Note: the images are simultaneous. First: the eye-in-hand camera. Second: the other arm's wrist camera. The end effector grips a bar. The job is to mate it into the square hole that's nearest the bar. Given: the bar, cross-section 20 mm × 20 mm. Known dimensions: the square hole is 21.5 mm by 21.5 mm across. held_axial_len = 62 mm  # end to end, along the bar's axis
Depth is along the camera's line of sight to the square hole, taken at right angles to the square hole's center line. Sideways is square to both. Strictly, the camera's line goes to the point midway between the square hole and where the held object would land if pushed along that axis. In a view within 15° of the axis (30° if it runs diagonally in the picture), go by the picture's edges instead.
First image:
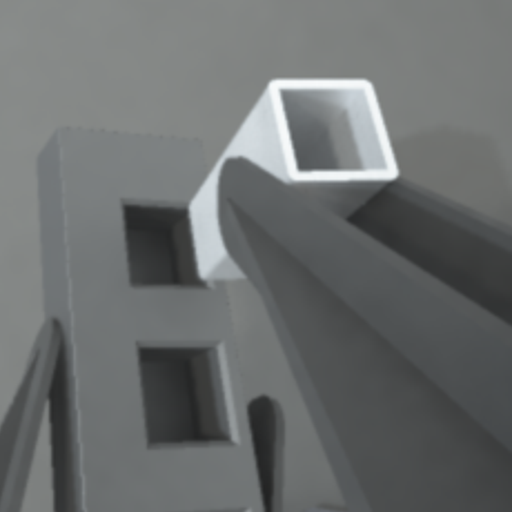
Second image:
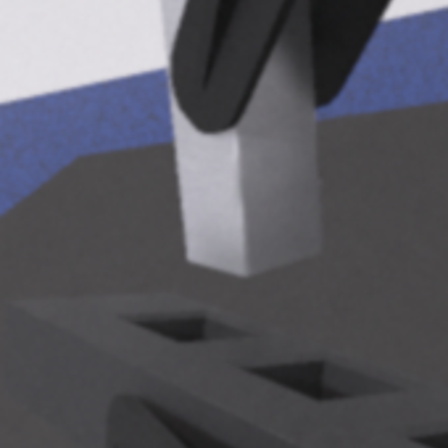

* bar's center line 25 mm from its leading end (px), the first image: (265, 202)
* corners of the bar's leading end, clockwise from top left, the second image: (185, 259), (261, 236), (327, 251), (246, 277)
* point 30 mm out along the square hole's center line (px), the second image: (207, 178)
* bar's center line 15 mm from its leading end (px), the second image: (248, 183)
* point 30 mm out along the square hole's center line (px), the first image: (222, 201)
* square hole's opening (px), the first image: (167, 243)
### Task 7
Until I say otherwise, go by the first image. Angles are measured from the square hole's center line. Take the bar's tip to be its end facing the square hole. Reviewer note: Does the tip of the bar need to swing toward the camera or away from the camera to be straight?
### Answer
The tip needs to swing 11° toward the camera.
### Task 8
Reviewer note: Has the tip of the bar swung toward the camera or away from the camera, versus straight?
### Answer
The tip has swung 11° away from the camera.
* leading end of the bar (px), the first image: (233, 239)
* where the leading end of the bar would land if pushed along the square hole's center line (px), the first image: (205, 257)
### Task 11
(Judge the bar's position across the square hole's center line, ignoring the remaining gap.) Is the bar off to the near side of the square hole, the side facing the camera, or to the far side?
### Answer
far
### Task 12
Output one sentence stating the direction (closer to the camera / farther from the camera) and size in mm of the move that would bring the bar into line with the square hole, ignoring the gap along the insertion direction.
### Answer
Move it 7.4 mm closer to the camera.
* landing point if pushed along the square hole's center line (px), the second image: (247, 325)
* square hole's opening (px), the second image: (194, 325)
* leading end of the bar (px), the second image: (254, 255)
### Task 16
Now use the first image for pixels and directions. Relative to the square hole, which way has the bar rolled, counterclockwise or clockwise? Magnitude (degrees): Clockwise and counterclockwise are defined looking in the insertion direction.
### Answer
0°
